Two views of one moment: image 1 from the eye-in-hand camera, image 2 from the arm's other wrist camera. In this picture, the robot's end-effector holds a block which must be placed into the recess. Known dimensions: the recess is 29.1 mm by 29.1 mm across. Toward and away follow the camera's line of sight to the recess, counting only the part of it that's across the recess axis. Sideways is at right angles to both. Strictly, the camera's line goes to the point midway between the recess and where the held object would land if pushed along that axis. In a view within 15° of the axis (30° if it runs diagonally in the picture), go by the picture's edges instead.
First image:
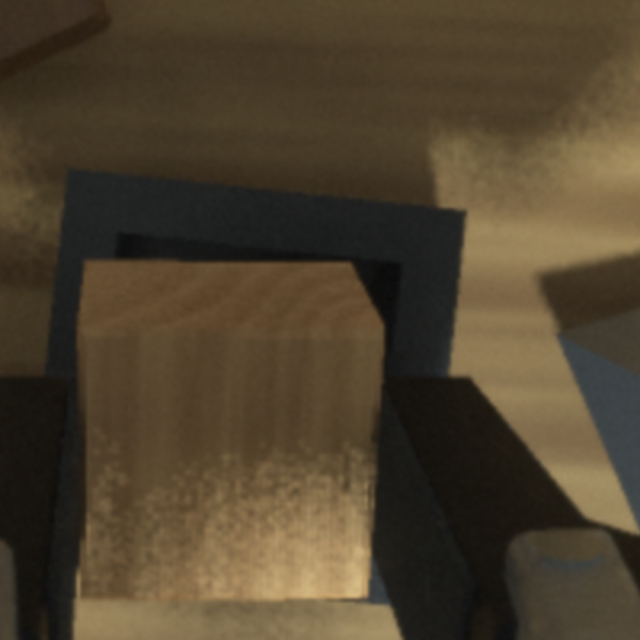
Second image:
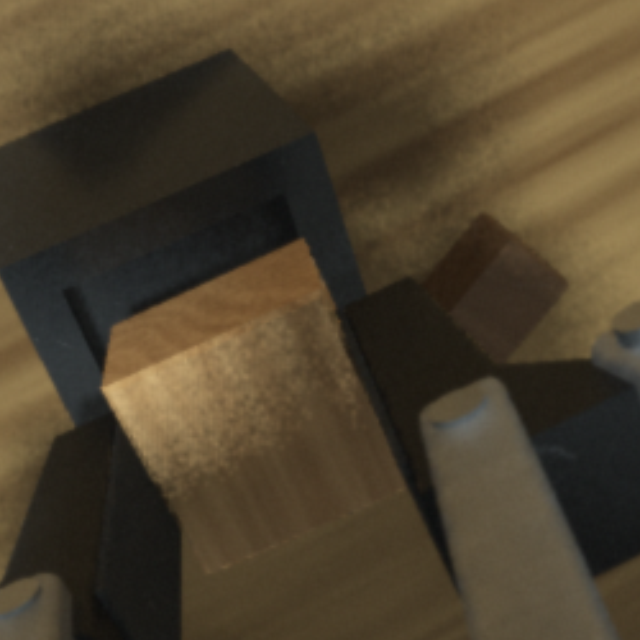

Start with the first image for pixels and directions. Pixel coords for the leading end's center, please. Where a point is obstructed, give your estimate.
[215, 384]
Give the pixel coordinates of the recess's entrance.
[243, 390]
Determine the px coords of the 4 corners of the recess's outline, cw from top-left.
[117, 231], [402, 262], [369, 546], [86, 512]
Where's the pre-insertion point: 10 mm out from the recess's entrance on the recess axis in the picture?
[236, 398]
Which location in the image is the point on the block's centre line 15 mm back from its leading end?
[224, 444]
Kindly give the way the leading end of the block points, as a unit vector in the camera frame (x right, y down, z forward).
[-0.04, -0.20, 0.98]
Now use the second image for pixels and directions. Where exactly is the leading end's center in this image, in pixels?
[251, 369]
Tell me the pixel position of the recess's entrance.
[212, 335]
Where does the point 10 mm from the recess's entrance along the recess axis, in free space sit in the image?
[235, 377]
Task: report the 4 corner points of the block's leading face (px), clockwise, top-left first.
[120, 327], [299, 243], [377, 409], [205, 486]
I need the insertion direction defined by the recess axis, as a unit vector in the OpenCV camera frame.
[-0.29, -0.37, 0.88]
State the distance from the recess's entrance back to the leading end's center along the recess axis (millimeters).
8.6
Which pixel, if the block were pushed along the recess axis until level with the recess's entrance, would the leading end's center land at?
[231, 334]
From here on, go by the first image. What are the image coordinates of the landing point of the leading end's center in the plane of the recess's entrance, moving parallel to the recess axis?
[222, 378]
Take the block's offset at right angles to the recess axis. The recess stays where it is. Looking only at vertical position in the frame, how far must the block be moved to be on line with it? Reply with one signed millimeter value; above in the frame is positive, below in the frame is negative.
-1.2 mm
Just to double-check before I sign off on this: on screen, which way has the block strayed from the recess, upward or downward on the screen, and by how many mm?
Upward, 1.2 mm
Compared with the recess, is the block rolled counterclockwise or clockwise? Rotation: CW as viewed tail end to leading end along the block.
Counterclockwise
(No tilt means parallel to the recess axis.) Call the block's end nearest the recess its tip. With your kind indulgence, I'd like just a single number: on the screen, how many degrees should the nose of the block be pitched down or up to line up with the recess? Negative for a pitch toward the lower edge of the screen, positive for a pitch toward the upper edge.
-16°
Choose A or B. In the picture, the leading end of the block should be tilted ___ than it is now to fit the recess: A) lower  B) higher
A
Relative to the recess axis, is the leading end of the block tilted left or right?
Left
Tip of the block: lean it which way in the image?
Right
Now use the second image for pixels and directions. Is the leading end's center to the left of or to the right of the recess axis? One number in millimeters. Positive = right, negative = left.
2.2
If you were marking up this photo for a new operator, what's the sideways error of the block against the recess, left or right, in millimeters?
Right, 2.2 mm
